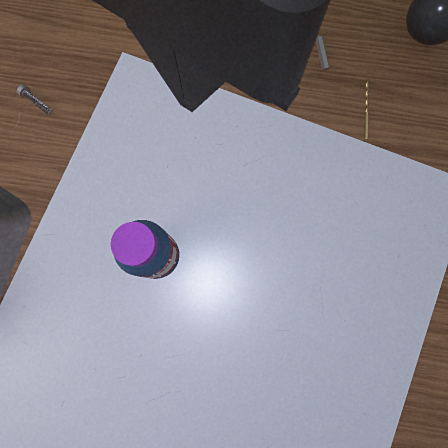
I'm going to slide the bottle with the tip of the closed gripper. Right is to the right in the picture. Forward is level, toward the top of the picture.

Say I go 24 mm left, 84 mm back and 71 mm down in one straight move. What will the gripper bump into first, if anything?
The bottle
